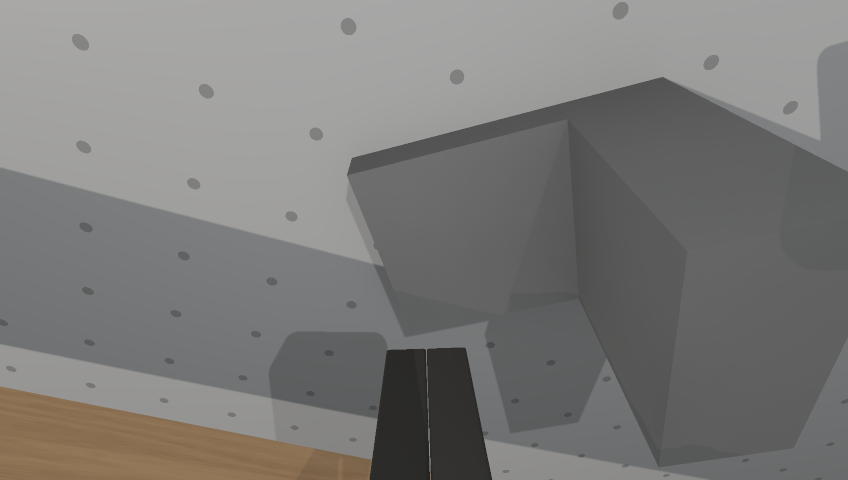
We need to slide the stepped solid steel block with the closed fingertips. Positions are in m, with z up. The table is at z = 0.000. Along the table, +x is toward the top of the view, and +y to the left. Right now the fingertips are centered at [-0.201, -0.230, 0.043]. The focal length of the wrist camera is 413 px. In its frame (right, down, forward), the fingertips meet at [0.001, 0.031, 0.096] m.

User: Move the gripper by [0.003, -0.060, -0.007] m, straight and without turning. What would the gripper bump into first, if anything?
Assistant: The stepped solid steel block

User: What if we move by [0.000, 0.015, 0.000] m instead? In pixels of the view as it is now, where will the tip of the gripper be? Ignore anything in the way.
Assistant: [362, 374]

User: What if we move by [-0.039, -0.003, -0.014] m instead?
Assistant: [433, 414]
